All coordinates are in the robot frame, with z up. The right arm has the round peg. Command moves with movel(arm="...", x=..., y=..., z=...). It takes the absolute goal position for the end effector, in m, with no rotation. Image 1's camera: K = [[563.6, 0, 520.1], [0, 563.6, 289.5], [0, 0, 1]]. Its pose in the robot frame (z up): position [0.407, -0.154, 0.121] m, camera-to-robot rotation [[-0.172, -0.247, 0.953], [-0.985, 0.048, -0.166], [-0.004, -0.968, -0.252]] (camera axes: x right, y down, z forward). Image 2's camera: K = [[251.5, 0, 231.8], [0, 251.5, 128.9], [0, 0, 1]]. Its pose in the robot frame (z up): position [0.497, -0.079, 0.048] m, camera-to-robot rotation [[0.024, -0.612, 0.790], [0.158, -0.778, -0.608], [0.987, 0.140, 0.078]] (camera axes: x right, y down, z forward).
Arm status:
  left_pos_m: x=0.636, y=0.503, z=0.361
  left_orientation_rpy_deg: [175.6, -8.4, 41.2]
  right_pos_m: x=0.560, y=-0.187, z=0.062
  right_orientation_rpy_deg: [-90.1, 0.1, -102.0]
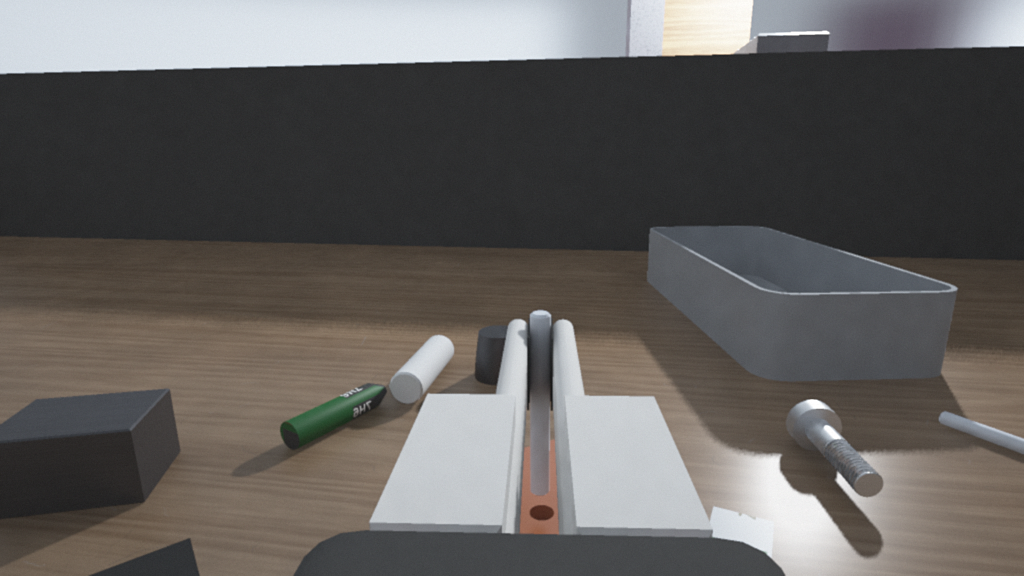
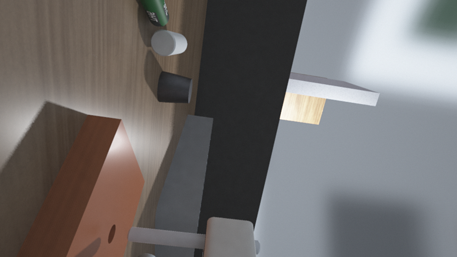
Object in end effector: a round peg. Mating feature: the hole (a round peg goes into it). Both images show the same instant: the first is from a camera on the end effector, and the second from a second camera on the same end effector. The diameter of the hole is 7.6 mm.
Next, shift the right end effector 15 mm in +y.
movel(arm="right", x=0.560, y=-0.172, z=0.062)
